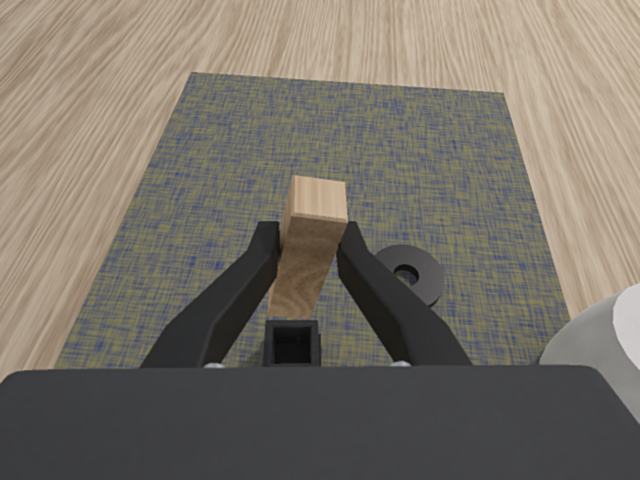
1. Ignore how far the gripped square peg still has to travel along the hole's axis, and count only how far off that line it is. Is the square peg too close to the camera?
No.
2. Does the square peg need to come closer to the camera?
Yes.
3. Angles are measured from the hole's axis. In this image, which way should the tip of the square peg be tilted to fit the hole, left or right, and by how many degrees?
Right, 11 degrees
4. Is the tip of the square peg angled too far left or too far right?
Too far left
